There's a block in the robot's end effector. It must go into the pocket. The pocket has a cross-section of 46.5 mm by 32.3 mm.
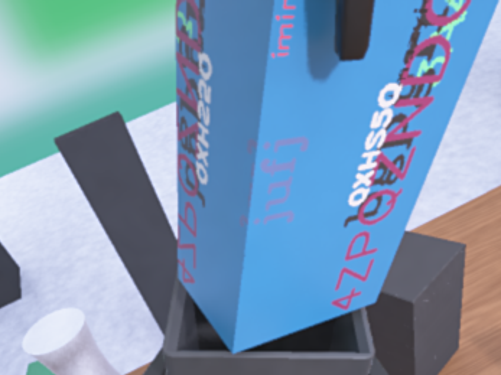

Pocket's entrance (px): [267, 303]
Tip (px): [277, 290]
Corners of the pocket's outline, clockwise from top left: [189, 266], [345, 268], [361, 347], [175, 345]
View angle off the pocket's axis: 48 degrees
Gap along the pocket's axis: 4.7 mm
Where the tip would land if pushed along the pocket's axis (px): [276, 304]
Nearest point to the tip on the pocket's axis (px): [268, 290]
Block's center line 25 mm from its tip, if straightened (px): [282, 205]
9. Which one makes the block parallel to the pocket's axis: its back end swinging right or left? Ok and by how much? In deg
6 degrees left
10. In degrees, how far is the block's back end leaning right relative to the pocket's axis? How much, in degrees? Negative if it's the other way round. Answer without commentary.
+6
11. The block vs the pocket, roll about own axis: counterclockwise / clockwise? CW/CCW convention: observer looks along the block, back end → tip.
Counterclockwise
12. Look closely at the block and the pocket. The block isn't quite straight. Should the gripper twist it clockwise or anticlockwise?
clockwise
